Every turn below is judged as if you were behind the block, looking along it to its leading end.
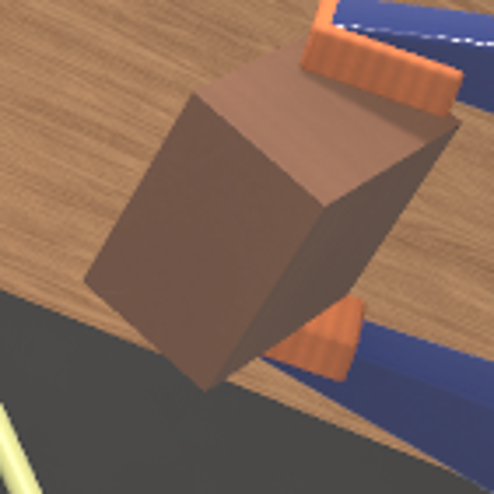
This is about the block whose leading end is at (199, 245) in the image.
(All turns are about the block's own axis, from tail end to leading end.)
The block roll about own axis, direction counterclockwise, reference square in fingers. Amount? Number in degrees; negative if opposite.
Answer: +11

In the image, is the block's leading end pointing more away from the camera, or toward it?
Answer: Toward

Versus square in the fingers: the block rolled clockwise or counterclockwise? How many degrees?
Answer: Counterclockwise, 11 degrees
